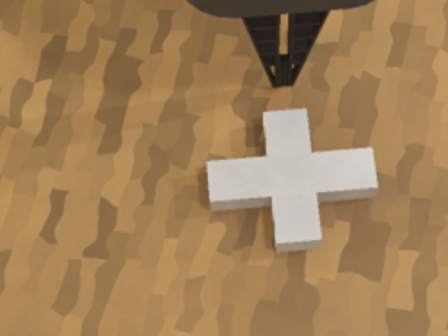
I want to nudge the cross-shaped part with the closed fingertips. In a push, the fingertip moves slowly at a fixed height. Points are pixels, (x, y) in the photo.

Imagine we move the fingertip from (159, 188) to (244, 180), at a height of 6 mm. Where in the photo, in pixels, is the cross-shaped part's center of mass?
(291, 179)

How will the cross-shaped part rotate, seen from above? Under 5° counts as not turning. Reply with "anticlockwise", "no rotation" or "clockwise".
no rotation
